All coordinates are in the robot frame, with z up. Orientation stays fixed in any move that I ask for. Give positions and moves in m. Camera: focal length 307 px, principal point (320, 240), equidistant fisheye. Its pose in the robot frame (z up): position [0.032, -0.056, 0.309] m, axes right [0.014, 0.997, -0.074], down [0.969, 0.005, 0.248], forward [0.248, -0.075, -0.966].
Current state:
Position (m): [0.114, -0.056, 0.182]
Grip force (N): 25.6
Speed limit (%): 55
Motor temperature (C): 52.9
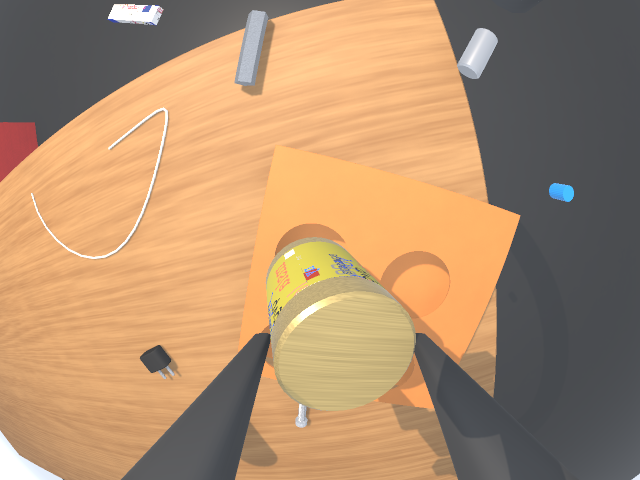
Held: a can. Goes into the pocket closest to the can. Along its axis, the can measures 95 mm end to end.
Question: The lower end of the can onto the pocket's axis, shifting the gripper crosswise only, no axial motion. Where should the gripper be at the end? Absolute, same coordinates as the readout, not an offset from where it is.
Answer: [0.116, -0.061, 0.182]
